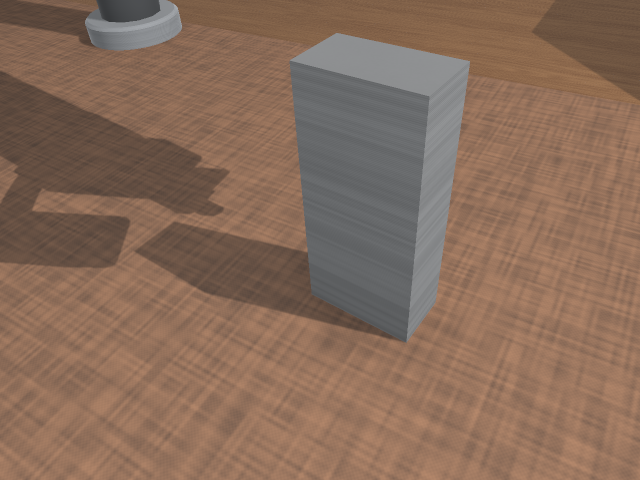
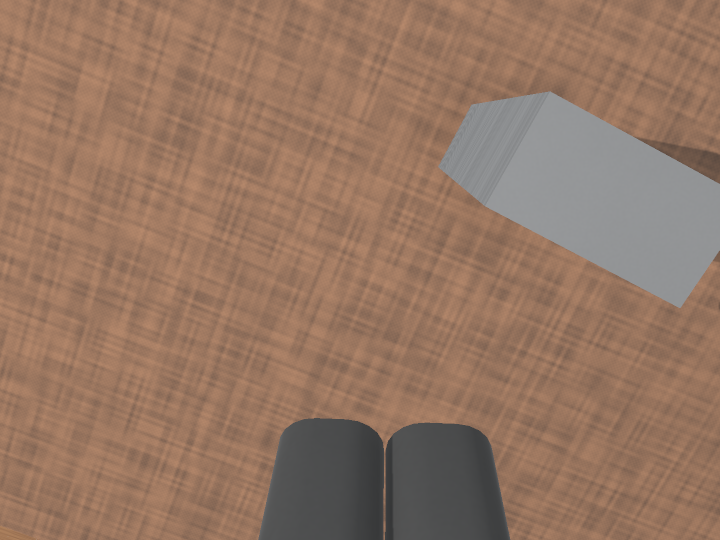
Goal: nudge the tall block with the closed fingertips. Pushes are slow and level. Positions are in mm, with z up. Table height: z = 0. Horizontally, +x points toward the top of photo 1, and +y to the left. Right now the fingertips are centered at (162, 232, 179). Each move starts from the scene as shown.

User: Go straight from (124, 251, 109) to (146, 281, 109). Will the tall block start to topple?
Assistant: Yes.

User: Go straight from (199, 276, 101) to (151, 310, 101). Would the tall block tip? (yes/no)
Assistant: yes

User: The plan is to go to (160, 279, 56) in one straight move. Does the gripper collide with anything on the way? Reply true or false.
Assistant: true
